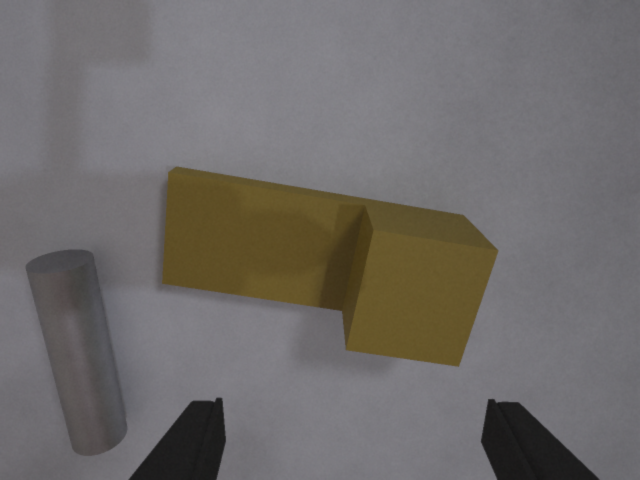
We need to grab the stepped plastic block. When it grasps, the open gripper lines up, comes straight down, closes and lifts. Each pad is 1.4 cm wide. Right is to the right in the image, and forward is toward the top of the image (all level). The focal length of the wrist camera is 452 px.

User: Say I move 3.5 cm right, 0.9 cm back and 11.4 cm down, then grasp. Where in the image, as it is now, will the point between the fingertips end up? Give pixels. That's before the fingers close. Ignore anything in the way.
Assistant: [406, 267]

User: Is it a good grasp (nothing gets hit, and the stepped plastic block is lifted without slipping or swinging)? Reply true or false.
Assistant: true

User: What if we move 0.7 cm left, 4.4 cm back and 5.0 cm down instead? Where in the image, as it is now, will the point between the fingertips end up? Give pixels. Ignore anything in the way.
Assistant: [325, 414]

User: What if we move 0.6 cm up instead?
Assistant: [356, 436]

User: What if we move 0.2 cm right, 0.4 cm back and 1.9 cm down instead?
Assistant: [355, 382]

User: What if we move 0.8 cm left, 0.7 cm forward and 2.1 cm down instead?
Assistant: [322, 351]

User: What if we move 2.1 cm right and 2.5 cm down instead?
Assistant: [416, 360]

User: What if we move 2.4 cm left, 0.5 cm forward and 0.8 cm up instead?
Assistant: [257, 428]

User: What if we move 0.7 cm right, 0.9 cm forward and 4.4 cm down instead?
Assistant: [366, 305]

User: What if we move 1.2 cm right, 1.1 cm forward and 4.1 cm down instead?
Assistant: [381, 305]
